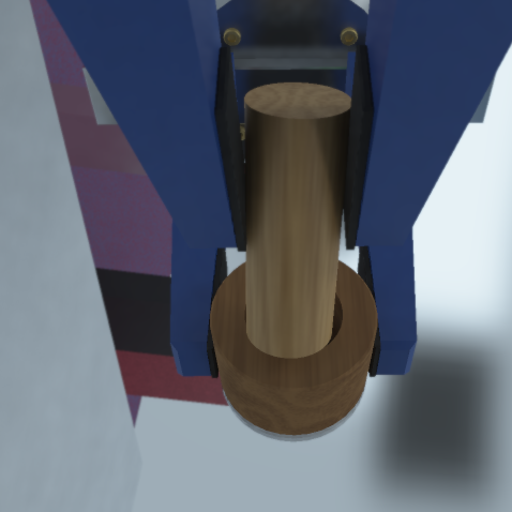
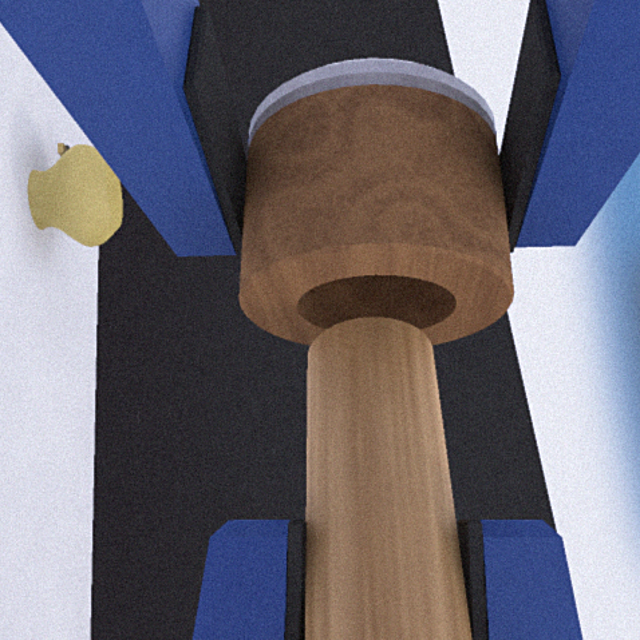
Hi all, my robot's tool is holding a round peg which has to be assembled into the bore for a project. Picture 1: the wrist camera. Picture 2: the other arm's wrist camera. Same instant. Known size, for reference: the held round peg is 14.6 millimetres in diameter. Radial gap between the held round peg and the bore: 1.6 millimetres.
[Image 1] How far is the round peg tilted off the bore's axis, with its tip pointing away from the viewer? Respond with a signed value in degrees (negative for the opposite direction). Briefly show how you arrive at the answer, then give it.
If it were straight, the round peg would be seen about 31° from end-on
It's seen about 50° from end-on
Its back end leans 50 - 31 = 19° away from the viewer, so its tip points toward the viewer
So: -19
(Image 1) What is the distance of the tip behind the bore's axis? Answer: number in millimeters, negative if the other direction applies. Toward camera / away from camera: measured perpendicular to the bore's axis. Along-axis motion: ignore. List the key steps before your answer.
Image 1: tip at (289, 328), bore at (293, 312)
Image 2: tip at (370, 357), bore at (376, 307)
Let g be the gap along the axis, d the offset away from image 1's camera, and s the offset to the right in image 1
s ≈ -0.8 mm
In image 1 it looks -2.7 mm out along the axis: 0.54 g + 0.84 d + 0.01 s = -2.7
In image 2 it looks 5.7 mm out along the axis: 0.93 g - 0.38 d = 5.7
Solving: g = 3.8 mm, d = -5.7 mm
So: -5.7
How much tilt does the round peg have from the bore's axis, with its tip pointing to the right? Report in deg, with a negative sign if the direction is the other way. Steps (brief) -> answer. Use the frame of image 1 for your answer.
Tip at (289, 328)
30 mm back along its center line: (295, 168)
If it were straight, that would be at (288, 209)
The difference has a component of 7.4 px to the right
At about 7.24 px/mm, that's 7.4 / 7.24 = 1.0 mm
Its back end leans asin(1.0 / 30) = 2° that way, so its tip points to the left
So: -2
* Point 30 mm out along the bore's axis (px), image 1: (294, 198)
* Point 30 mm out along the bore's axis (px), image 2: (383, 602)
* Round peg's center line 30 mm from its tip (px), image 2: (387, 629)
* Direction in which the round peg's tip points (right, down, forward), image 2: [-0.03, -0.71, 0.70]
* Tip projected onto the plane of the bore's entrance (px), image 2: (369, 326)
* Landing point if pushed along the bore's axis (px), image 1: (289, 340)
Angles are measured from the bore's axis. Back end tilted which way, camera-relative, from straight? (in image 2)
Toward the camera.
